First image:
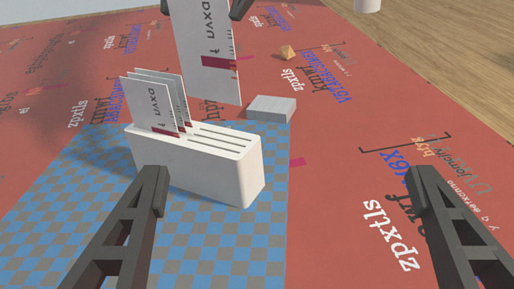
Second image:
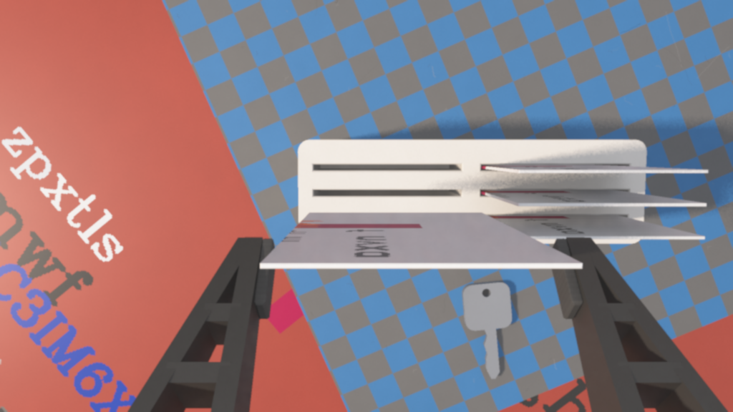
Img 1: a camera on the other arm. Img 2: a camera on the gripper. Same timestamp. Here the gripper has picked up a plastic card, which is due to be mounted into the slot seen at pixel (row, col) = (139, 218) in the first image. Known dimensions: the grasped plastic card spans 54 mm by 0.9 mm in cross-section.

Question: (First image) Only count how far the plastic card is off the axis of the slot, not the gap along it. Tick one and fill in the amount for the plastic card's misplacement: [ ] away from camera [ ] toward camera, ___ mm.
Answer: Away from camera, 4.0 mm
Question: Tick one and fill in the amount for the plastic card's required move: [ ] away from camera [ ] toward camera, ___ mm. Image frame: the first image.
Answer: Toward camera, 4.0 mm
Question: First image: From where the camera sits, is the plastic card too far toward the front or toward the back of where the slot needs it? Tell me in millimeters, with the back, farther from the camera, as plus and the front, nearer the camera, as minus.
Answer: +4.0 mm
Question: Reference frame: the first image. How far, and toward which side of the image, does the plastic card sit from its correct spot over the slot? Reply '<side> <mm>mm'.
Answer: right 1.6mm
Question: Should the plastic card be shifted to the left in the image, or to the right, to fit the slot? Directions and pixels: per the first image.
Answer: It should be shifted to the left.
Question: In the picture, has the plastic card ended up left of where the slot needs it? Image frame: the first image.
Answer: No
